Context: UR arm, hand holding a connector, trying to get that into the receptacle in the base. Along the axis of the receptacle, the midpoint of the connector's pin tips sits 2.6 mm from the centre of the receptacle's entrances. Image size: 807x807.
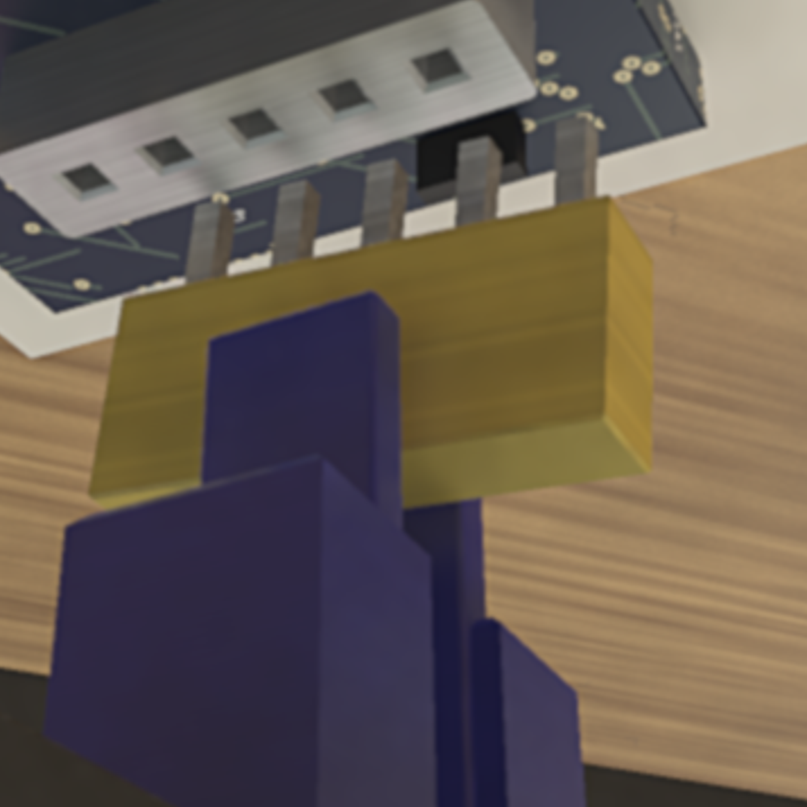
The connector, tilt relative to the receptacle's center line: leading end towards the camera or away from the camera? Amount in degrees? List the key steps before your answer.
If it were straight, the connector would be seen about 52° from end-on
It's seen about 55° from end-on
Its tail end leans 55 - 52 = 3° away from the camera, so its leading end points towards the camera
Answer: Towards, 3 degrees
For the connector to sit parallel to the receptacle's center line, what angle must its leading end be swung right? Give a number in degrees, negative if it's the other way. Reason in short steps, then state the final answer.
Leading end at [388, 170]
10 mm back along its center line: [378, 277]
If it were straight, that would be at [386, 274]
The difference has a component of 7.7 px left
At about 13.13 px/mm, that's 7.7 / 13.13 = 0.6 mm
Its tail end leans asin(0.6 / 10) = 3° that way, so its leading end points right
Answer: -3
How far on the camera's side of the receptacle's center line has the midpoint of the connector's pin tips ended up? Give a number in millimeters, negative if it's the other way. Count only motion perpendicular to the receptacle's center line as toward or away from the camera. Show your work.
Leading end at [388, 170], receptacle at [253, 129]
Gap along the axis ≈ 2.6 mm
Pushed straight in, it lands at [389, 144]
Its miss has a component of 7.6 px away from the camera
Scale that way ≈ 8.0 px/mm
Offset = 7.6 / 8.0 = 1.0 mm
Answer: -1.0
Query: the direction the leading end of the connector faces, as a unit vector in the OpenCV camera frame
[0.07, -0.87, 0.48]
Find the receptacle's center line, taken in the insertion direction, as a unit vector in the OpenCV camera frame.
[0.01, -0.85, 0.52]
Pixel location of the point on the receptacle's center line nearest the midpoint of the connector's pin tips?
[251, 155]
